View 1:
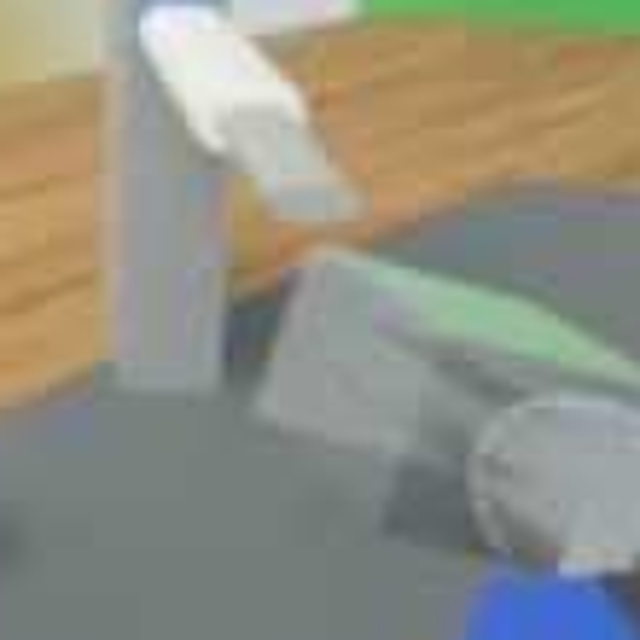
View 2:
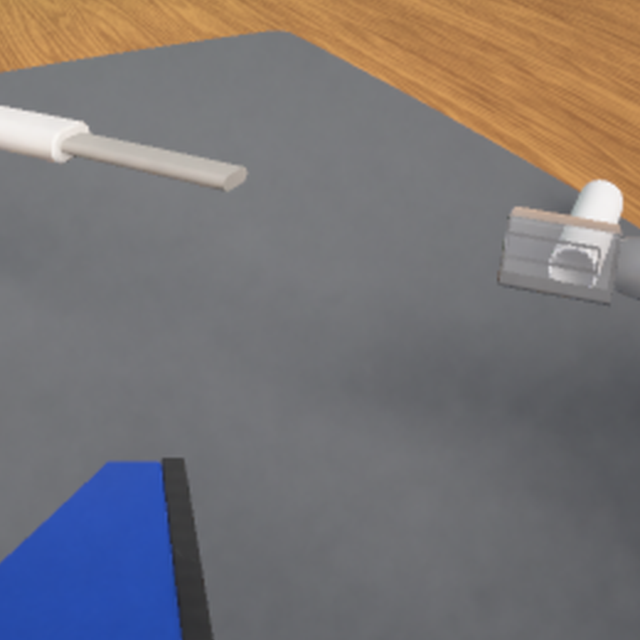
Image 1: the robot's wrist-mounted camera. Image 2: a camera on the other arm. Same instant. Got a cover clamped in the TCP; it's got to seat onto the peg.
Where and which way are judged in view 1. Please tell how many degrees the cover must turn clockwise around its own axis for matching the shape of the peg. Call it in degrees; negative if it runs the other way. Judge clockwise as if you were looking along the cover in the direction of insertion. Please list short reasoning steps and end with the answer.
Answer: Across its leading end, its midline runs from [364, 445] to [427, 273]
Matched to the peg, that would run from [391, 447] to [400, 270]
So it's rolled about 18° clockwise
Answer: -18
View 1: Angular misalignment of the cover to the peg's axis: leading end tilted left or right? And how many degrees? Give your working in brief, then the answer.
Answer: Leading end at [395, 359]
20 mm back along its center line: [552, 473]
If it were straight, that would be at [468, 463]
The difference has a component of 87.5 px right
At about 18.63 px/mm, that's 87.5 / 18.63 = 4.7 mm
Its tail end leans asin(4.7 / 20) = 14° that way, so its leading end points left
Answer: Left, 14°
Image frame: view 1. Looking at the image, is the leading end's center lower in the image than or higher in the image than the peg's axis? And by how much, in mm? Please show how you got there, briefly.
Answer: Leading end at [395, 359], peg at [315, 202]
Gap along the axis ≈ 58.2 mm
Pushed straight on, it lands at [269, 179]
Its miss has a component of 23.3 px toward the top of the picture
Scale that way ≈ 10.96 px/mm
Offset = 23.3 / 10.96 = 2.1 mm
Answer: Higher, 2.1 mm
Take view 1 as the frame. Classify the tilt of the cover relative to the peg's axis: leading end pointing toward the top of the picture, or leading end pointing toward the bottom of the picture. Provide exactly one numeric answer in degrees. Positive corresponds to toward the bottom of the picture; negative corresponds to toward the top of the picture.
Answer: -2
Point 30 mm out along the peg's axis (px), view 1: [377, 284]
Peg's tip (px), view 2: [235, 179]
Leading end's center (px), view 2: [505, 244]
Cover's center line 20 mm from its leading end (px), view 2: [620, 264]
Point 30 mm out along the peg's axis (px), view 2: [370, 210]
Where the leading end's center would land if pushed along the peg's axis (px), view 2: [223, 176]
